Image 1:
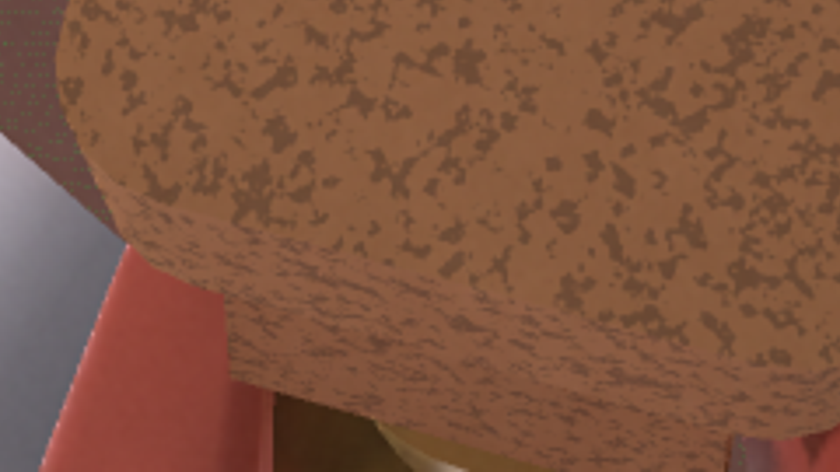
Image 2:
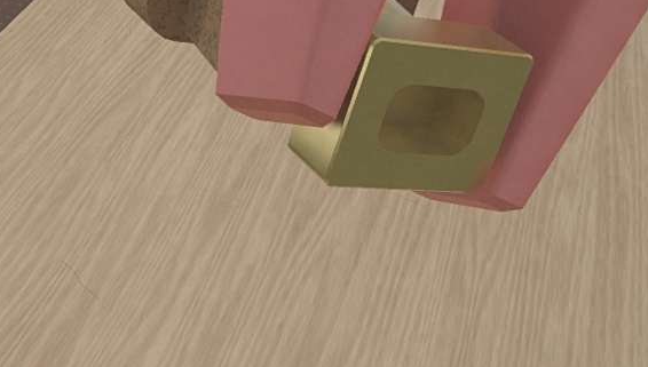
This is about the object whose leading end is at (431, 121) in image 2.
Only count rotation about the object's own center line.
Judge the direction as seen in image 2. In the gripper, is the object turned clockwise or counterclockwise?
Counterclockwise
